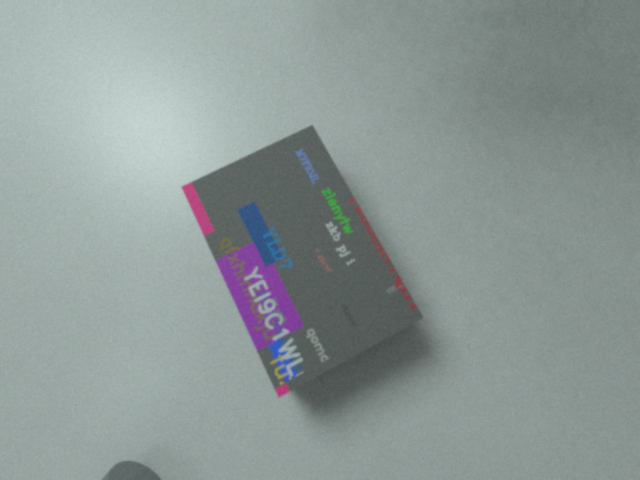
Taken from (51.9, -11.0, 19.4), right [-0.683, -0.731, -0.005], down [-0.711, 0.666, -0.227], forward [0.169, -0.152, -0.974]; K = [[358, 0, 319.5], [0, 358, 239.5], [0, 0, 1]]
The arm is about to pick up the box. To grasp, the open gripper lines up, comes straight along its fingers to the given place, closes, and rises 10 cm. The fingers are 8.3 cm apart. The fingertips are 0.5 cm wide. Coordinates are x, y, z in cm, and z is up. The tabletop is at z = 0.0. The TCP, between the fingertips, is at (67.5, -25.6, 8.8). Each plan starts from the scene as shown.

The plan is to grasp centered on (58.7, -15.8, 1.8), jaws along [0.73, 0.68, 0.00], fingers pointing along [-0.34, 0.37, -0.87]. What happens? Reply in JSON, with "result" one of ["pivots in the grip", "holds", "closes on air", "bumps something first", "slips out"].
{"result": "slips out"}

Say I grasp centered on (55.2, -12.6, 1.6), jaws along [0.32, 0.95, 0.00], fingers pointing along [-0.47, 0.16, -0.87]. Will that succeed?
Yes.

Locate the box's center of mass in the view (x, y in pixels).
(299, 255)
